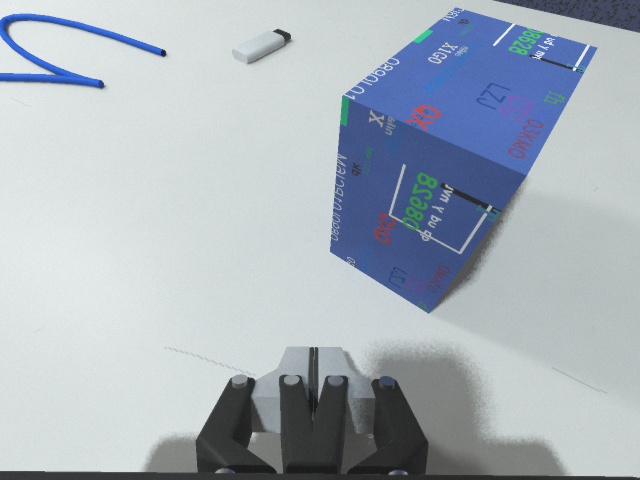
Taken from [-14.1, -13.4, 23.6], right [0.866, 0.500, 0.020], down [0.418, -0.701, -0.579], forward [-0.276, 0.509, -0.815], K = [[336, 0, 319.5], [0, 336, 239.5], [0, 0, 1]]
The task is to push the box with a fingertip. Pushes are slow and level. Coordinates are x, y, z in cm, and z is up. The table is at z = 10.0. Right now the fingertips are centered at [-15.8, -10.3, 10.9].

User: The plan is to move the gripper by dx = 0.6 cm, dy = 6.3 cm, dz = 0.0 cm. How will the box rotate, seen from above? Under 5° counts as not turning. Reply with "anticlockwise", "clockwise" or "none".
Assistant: none

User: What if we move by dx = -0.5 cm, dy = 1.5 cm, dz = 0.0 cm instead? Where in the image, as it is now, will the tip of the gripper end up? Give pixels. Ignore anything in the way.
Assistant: [322, 321]
